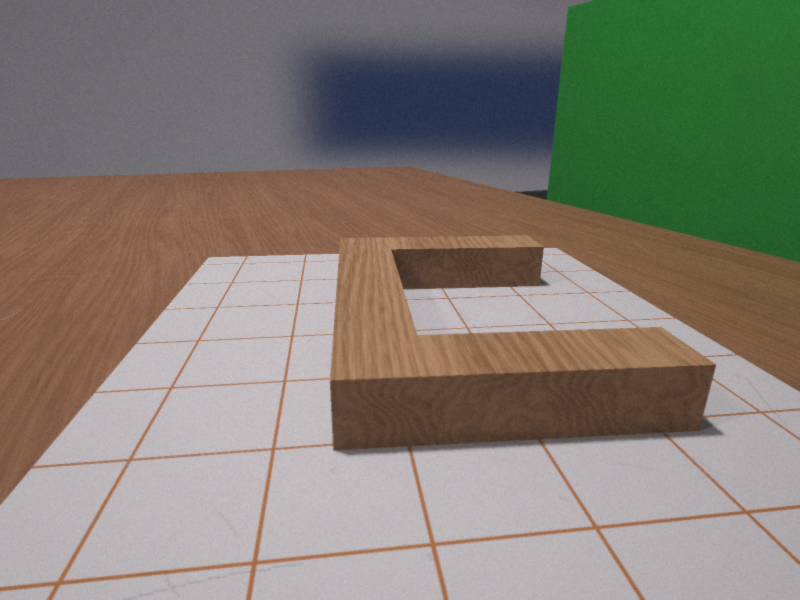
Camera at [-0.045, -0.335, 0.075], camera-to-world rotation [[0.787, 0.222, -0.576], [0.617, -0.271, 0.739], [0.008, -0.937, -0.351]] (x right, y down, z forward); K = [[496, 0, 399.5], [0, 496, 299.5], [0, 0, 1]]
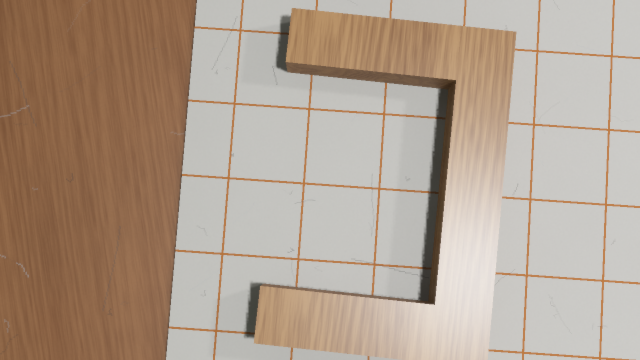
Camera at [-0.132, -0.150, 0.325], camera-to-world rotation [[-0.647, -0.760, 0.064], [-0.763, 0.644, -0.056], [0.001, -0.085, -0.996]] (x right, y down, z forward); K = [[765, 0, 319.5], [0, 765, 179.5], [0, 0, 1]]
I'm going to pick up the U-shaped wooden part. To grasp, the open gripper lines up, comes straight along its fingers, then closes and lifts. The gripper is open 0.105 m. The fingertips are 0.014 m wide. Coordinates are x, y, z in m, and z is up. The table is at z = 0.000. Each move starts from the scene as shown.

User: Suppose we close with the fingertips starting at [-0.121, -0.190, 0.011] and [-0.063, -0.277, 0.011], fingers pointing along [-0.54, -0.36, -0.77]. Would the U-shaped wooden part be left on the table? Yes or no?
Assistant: No

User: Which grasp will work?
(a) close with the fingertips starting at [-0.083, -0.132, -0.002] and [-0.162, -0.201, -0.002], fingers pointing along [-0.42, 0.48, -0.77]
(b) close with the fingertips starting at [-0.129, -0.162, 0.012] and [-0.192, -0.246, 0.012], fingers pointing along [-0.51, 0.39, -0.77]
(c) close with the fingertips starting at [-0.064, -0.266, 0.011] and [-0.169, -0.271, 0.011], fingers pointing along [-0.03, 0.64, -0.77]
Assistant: (b)

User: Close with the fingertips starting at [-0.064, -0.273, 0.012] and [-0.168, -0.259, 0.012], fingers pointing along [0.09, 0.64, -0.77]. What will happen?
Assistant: It slips out as the fingers close.

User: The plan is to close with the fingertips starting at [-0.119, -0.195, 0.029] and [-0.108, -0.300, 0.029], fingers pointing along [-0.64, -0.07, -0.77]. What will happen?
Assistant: The fingers miss it, and close on air.

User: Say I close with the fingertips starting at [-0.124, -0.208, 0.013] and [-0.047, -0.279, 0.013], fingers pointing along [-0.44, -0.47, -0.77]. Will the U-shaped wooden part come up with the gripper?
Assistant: Yes.

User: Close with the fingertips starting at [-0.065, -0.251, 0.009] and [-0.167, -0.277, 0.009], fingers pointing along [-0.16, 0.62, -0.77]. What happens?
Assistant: It slips out as the fingers close.

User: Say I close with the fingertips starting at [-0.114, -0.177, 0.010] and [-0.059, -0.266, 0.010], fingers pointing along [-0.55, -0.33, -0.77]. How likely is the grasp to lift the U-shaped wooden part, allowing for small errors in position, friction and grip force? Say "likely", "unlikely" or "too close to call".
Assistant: likely
